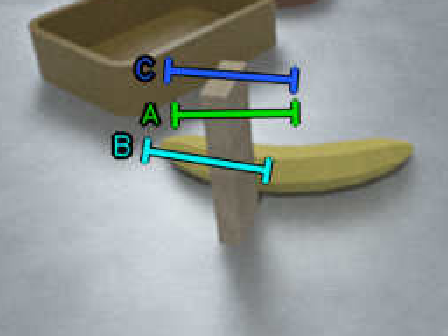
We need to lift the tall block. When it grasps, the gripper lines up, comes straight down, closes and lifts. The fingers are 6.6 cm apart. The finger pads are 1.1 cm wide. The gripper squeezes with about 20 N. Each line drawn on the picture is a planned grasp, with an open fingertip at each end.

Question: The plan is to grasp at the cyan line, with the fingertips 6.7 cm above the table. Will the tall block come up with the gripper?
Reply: No.
